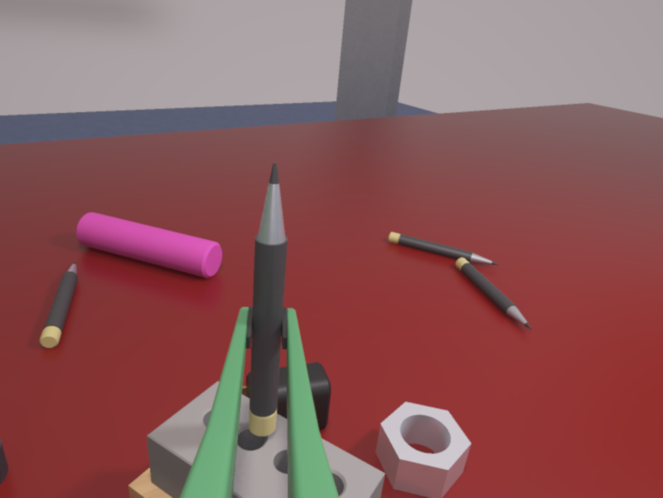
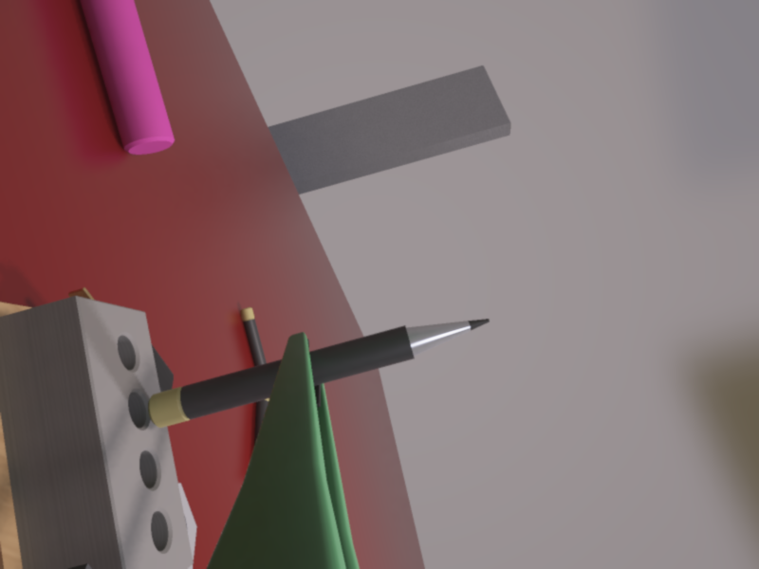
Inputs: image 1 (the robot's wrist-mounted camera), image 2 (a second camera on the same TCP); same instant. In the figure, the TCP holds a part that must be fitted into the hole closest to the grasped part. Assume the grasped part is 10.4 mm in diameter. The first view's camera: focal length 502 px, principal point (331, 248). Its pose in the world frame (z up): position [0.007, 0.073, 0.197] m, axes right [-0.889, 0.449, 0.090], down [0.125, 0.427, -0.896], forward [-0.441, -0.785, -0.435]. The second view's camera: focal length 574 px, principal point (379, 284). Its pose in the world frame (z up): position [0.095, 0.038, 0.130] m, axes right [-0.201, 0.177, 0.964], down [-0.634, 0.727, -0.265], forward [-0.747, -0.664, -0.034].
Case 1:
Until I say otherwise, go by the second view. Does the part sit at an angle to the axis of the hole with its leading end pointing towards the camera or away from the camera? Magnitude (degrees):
1 deg towards
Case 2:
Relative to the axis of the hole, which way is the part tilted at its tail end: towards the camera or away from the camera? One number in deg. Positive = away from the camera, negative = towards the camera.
1
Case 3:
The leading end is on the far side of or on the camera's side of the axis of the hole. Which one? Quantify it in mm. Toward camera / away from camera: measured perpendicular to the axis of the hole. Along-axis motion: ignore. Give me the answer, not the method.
4.6 mm to the far side
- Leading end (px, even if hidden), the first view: (262, 427)
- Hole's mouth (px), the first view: (251, 437)
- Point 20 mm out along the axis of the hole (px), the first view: (252, 397)
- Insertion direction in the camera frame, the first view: [-0.09, 0.90, 0.44]
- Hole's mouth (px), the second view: (139, 409)
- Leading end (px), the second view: (154, 411)
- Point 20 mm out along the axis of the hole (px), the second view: (203, 391)
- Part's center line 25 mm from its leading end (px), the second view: (233, 390)
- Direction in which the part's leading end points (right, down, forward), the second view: [-0.96, 0.27, 0.02]
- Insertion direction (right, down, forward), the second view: [-0.96, 0.27, 0.03]
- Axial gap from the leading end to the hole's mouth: 2.1 mm
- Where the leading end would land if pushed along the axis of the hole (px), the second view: (148, 413)
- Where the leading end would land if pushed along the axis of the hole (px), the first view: (262, 431)
